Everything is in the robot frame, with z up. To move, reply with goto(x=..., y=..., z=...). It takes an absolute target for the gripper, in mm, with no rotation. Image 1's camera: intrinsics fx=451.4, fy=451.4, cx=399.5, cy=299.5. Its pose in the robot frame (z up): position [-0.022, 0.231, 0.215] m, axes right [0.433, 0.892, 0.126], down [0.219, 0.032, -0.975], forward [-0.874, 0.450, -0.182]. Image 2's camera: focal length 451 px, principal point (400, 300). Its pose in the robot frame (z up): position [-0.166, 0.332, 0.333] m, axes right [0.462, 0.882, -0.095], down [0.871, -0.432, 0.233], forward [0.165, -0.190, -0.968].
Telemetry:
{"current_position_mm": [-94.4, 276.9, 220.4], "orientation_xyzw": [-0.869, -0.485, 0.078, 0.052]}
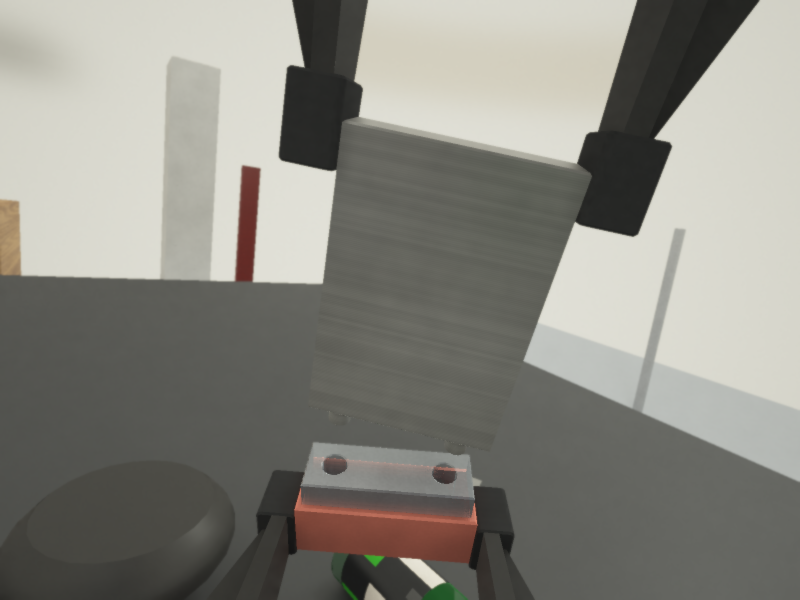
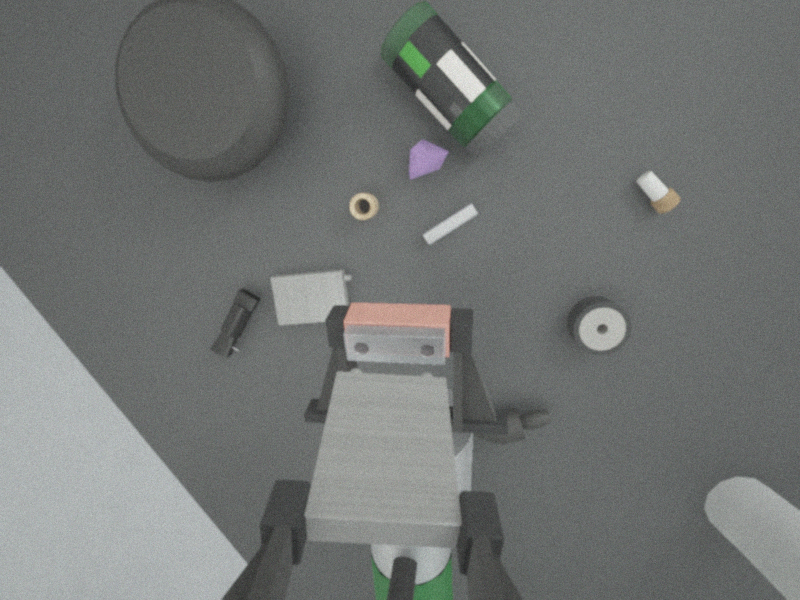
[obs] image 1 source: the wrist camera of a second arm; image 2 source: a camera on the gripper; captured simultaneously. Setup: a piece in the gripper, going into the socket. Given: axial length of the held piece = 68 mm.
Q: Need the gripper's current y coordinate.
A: 276.9
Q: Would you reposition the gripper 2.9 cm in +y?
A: goto(x=-94.4, y=305.9, z=220.4)
